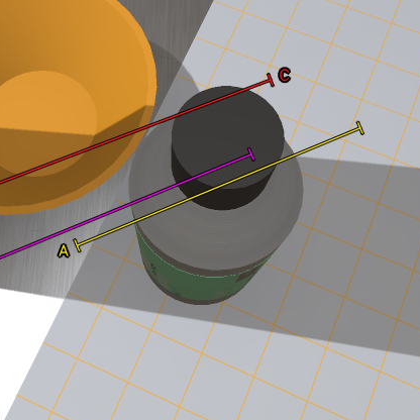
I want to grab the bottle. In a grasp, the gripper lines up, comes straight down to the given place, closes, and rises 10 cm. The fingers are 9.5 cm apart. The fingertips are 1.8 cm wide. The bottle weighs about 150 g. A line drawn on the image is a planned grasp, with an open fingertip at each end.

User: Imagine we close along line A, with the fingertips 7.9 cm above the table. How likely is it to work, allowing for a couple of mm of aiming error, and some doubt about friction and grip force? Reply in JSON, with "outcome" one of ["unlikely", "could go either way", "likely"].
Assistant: {"outcome": "likely"}
